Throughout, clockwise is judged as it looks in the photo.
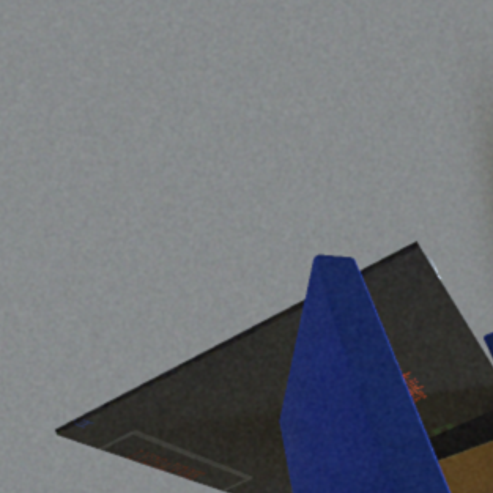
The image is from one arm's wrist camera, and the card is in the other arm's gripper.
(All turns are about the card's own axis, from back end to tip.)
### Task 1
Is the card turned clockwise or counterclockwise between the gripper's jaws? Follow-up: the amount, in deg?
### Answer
Counterclockwise, 3 degrees
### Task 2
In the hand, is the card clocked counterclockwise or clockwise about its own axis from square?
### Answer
Counterclockwise
